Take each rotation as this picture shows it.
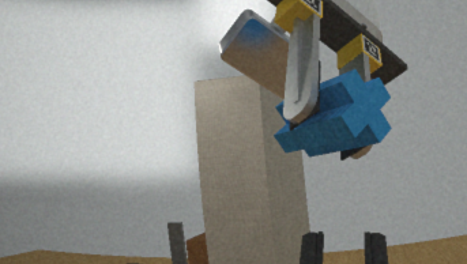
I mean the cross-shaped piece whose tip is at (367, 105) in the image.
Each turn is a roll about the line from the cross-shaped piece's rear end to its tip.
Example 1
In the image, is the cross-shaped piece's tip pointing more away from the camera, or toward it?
toward
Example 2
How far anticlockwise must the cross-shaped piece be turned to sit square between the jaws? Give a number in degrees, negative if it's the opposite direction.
28.0
